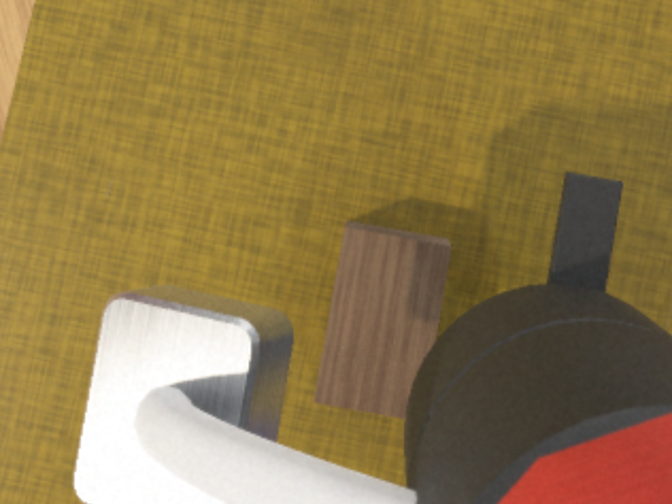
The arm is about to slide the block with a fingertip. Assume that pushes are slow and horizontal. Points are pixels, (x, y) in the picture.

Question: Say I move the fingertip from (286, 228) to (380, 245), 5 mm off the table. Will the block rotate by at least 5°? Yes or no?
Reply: Yes
